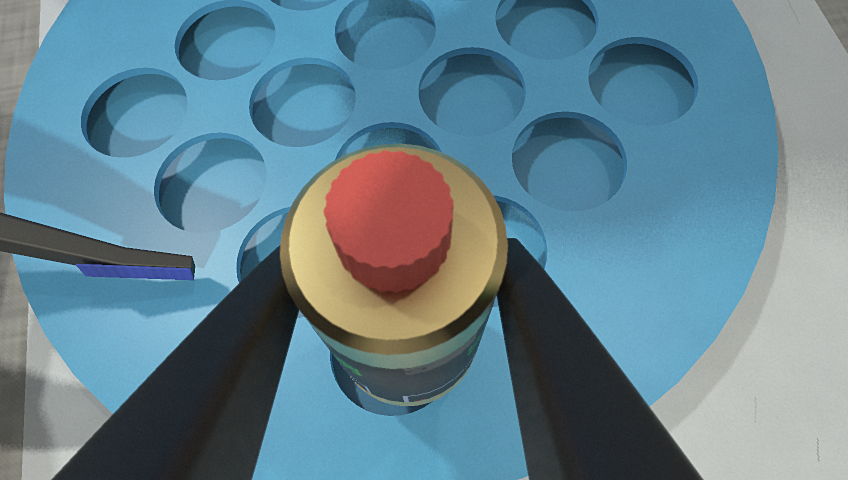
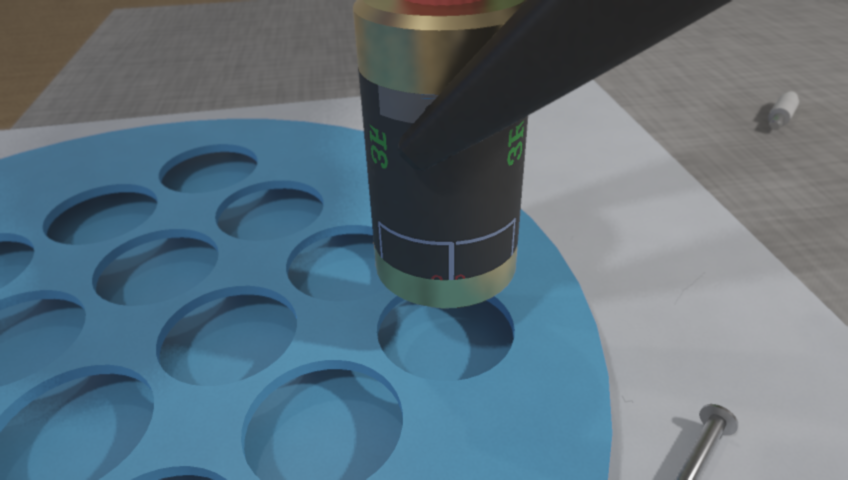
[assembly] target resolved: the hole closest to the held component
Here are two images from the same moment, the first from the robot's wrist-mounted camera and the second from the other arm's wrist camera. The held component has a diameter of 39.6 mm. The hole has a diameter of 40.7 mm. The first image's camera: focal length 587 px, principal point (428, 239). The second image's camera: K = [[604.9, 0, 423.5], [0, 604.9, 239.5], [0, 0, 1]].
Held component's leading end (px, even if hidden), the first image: (408, 336)
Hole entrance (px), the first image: (393, 349)
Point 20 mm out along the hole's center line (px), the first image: (387, 334)
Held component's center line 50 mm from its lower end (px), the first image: (400, 281)
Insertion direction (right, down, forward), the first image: [0.03, 0.38, 0.93]
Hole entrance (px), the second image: (445, 326)
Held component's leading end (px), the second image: (445, 266)
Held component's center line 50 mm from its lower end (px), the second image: (445, 100)
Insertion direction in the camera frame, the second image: [0.02, 0.79, 0.61]
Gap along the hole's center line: 18 mm
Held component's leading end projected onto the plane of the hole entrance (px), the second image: (445, 312)
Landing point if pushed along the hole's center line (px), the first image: (412, 349)

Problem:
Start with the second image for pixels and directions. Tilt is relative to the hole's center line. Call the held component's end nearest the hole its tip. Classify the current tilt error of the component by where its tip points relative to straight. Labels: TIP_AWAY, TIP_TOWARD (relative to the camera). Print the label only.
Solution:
TIP_TOWARD

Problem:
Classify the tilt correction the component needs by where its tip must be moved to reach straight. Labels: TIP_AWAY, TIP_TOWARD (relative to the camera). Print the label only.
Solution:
TIP_AWAY

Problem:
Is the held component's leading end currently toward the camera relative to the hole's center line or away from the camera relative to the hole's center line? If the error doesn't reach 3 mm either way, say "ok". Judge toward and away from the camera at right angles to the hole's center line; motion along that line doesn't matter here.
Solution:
Away

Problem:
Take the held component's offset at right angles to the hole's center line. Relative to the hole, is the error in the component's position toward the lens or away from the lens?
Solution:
Away from the lens

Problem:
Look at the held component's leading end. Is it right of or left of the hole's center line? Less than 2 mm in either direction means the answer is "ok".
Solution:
ok
